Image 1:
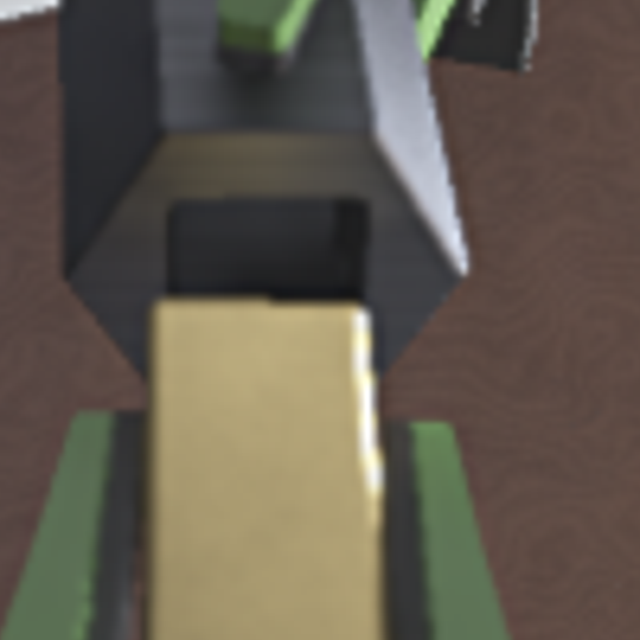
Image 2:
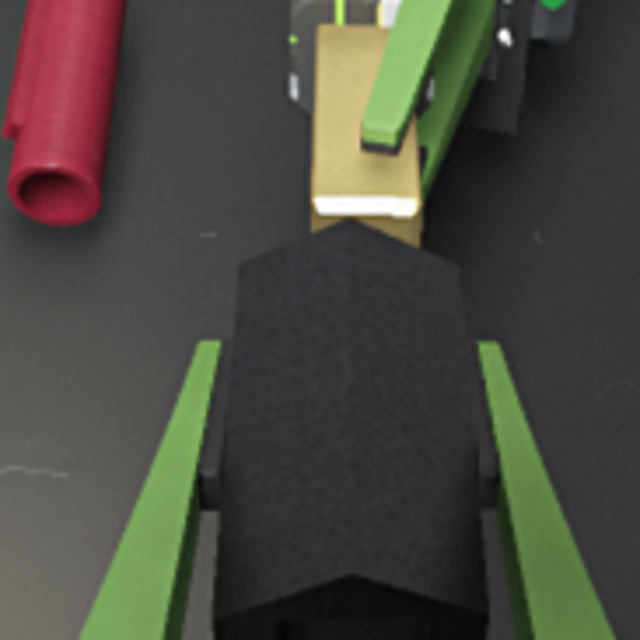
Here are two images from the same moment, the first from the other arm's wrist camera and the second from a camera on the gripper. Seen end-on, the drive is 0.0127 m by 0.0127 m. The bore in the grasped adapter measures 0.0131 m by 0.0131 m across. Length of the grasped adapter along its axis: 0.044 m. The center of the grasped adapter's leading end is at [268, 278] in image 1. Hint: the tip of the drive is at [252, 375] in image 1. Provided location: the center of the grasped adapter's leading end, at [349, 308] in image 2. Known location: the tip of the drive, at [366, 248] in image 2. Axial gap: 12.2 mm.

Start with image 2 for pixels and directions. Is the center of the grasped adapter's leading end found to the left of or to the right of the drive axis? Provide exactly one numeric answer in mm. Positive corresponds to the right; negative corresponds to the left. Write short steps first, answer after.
Leading end at [349, 308], drive at [366, 248]
Gap along the axis ≈ 12.2 mm
Pushed straight on, it lands at [349, 239]
Its miss has a component of 16.4 px to the left
Scale that way ≈ 8.59 px/mm
Offset = 16.4 / 8.59 = 1.9 mm
=> -1.9
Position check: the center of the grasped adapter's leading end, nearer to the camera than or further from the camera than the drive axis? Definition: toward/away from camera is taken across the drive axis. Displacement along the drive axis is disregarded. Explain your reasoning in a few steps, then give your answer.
Image 2: leading end at [349, 308], drive at [366, 248]
Image 1: leading end at [268, 278], drive at [252, 375]
Let g be the gap along the axis, d the offset away from image 2's camera, and s the offset to the right in image 2
s ≈ -1.9 mm
In image 2 it looks 6.6 mm out along the axis: 0.63 g + 0.78 d + 0.01 s = 6.6
In image 1 it looks 1.2 mm across the axis (right is positive): -1.0 d + 0.06 s = 1.2
Solving: g = 12.1 mm, d = -1.3 mm
=> Nearer
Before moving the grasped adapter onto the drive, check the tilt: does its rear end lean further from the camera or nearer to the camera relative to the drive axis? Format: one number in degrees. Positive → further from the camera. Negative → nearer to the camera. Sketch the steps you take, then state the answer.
Leading end at [349, 308]
30 mm back along its center line: [351, 528]
If it were straight, that would be at [350, 520]
The difference has a component of 8.8 px further from the camera
At about 6.65 px/mm, that's 8.8 / 6.65 = 1.3 mm
Its rear end leans asin(1.3 / 30) = 2° that way, so its leading end points nearer to the camera
=> 2
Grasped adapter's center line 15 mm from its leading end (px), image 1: [253, 145]
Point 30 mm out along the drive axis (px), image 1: [243, 100]
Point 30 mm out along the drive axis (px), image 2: [369, 434]
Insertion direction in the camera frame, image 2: [-0.07, -0.72, 0.69]
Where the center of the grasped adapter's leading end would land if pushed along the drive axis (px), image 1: [273, 399]
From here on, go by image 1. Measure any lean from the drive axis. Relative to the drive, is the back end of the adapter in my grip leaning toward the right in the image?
No
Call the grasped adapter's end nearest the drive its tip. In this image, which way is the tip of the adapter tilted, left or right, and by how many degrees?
Right, 3 degrees
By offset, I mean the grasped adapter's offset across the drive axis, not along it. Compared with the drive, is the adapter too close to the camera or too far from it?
Too far
